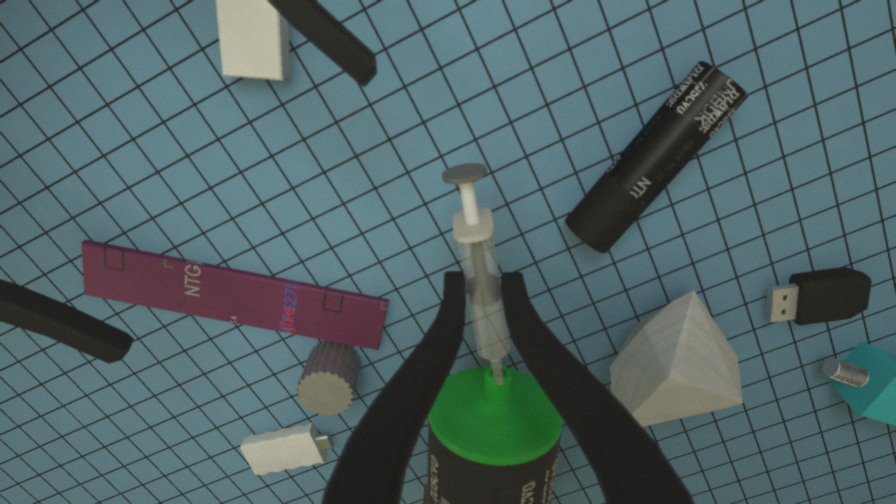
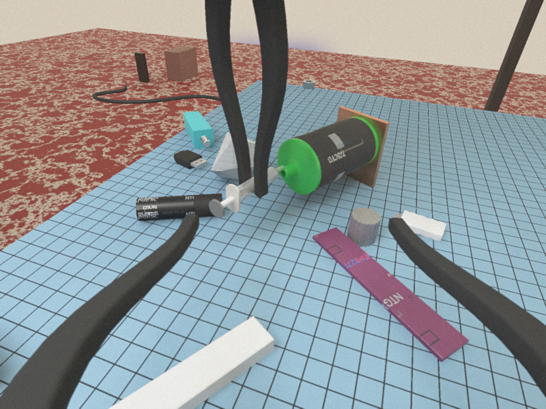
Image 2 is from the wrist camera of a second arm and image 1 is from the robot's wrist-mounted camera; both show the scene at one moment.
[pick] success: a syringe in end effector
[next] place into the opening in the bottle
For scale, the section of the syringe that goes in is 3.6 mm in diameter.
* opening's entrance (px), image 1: (498, 372)
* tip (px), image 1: (499, 382)
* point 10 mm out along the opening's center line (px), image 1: (500, 347)
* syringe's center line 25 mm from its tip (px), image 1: (488, 317)
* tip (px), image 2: (283, 167)
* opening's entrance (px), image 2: (283, 173)
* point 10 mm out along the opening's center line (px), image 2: (273, 177)
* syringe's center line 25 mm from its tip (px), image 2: (262, 179)
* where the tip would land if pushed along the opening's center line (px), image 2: (283, 166)
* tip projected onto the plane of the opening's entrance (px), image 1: (499, 383)

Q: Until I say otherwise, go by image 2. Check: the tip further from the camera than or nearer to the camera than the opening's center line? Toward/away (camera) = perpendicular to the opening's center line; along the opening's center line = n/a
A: nearer

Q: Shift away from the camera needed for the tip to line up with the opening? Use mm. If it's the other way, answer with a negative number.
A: 3.5

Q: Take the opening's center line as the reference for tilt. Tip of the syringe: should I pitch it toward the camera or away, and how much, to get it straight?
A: Toward, 9°

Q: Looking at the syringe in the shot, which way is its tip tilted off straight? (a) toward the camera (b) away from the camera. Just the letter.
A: b
